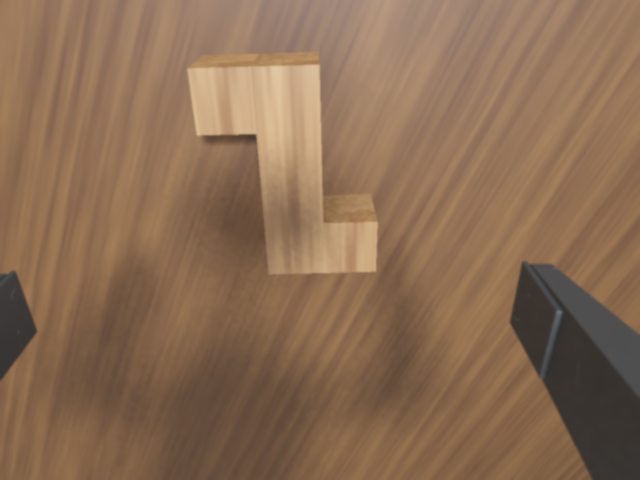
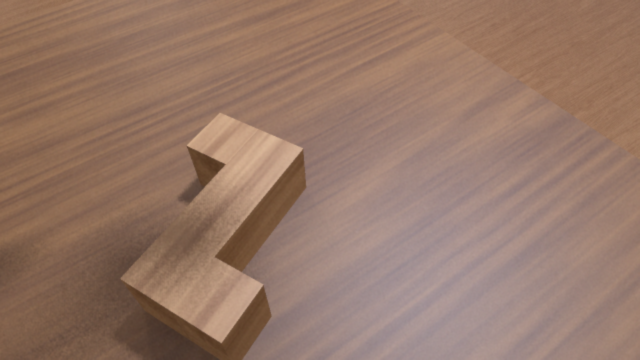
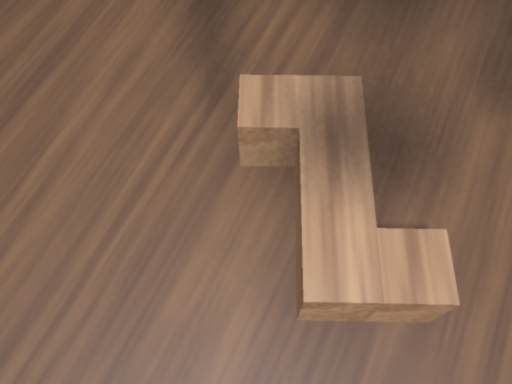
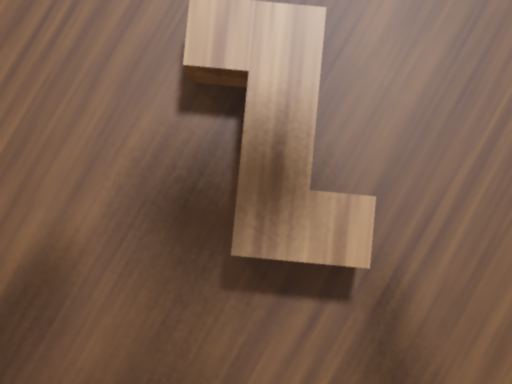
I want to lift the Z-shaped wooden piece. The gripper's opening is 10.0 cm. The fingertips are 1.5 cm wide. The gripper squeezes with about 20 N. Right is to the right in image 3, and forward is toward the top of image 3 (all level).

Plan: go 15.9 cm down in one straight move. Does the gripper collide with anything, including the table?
Yes
